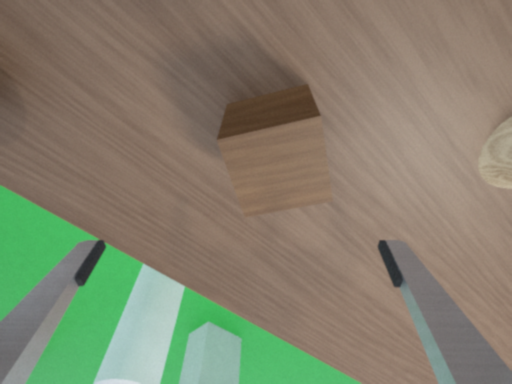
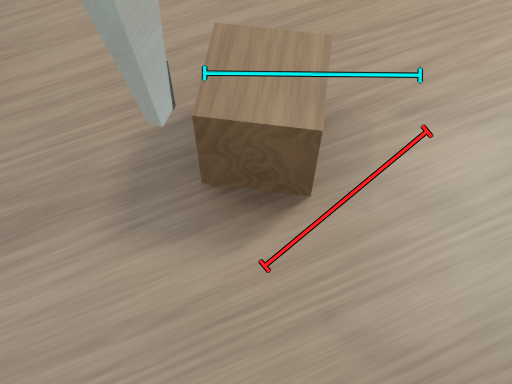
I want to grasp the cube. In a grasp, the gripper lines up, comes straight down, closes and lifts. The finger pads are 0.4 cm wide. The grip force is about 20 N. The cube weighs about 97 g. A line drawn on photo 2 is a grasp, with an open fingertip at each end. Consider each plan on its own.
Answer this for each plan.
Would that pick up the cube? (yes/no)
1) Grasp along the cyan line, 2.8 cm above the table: no
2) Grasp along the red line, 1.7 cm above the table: no
